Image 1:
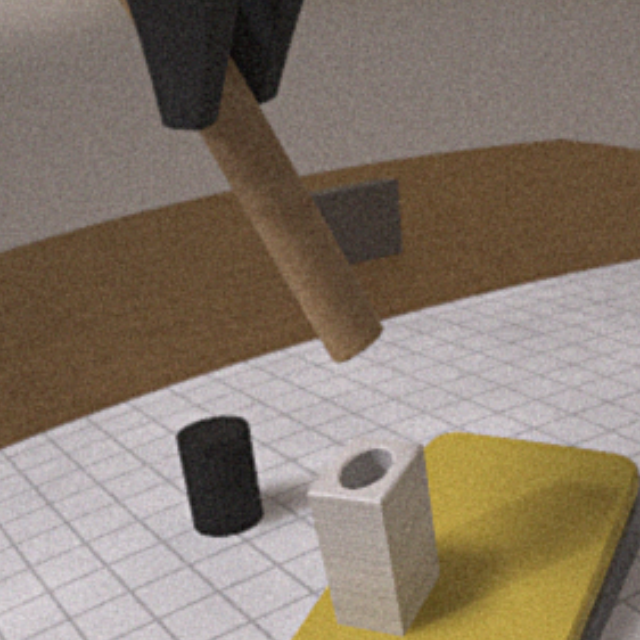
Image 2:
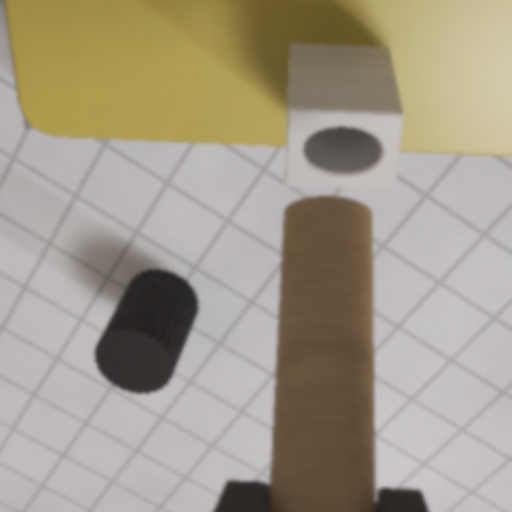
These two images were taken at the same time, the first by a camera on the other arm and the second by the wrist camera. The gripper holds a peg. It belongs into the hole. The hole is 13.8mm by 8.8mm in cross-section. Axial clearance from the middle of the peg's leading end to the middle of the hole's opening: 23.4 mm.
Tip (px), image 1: (359,345)
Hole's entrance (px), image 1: (366,466)
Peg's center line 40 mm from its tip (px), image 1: (244,144)
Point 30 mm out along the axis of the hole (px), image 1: (340,318)
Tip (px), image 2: (328,211)
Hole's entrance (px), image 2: (342,151)
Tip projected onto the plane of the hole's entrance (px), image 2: (325,144)
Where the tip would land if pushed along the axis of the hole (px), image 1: (378,458)

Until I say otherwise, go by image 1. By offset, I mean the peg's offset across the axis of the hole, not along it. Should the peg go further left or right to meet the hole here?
left

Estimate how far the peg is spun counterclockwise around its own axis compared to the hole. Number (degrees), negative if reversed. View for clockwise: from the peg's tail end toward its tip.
1.6

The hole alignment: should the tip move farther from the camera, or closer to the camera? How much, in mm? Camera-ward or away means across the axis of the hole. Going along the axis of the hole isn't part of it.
Closer, 2.1 mm

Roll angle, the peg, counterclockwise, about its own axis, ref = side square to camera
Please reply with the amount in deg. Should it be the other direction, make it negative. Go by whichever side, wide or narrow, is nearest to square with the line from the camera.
-34.2

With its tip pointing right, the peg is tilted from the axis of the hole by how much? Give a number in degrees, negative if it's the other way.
19.0

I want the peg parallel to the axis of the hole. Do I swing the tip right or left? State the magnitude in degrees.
Left, 19.0 degrees

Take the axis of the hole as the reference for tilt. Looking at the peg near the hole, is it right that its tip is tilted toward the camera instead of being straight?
Yes

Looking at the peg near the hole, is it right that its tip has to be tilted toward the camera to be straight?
No

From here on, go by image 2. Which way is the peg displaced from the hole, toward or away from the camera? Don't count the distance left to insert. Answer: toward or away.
toward

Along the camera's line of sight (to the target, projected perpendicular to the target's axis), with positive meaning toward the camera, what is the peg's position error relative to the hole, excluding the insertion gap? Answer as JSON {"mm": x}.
{"mm": 1.4}
